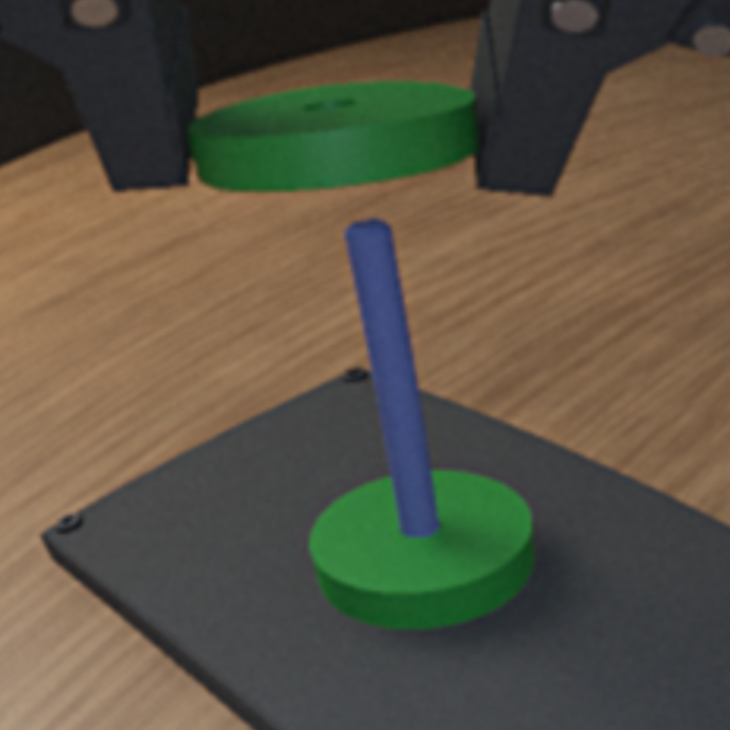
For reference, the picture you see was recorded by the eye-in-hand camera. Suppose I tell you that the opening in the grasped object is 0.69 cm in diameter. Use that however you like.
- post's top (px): (366, 223)
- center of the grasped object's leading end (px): (337, 156)
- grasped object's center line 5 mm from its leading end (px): (332, 122)
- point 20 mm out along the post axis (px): (339, 90)
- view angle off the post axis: 75°
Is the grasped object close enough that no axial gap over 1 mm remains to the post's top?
no
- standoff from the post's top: 10.6 mm
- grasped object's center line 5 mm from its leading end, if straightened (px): (329, 122)
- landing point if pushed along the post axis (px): (351, 225)
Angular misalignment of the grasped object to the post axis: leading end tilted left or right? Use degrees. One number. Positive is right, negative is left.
-3
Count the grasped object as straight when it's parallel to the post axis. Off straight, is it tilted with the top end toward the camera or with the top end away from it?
Top toward
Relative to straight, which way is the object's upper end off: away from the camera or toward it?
Its upper end is off toward the camera.
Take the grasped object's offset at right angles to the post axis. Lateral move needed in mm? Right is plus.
2.0 mm
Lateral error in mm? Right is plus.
-2.0 mm
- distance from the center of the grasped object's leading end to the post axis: 2.0 mm
